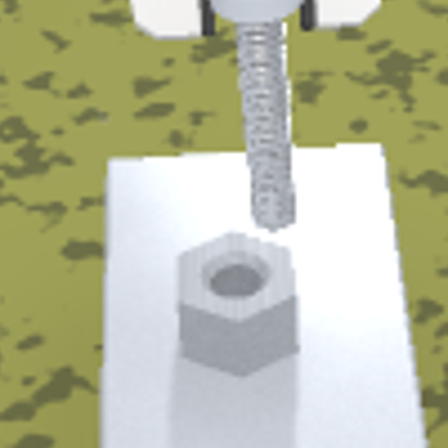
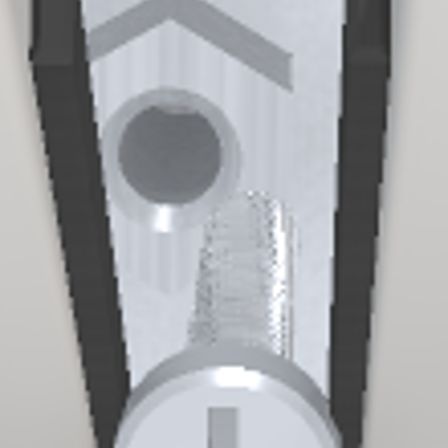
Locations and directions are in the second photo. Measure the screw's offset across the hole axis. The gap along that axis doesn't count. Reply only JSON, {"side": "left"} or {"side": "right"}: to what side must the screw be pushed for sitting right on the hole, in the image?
{"side": "left"}

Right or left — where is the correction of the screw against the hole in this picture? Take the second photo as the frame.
Left

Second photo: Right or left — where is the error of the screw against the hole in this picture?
Right

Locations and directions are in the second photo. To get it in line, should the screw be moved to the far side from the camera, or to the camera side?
To the camera side, 1.3 mm.

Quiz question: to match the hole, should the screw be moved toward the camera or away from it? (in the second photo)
Toward it

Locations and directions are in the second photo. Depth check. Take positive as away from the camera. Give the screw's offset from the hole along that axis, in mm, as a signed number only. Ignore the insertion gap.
+1.3
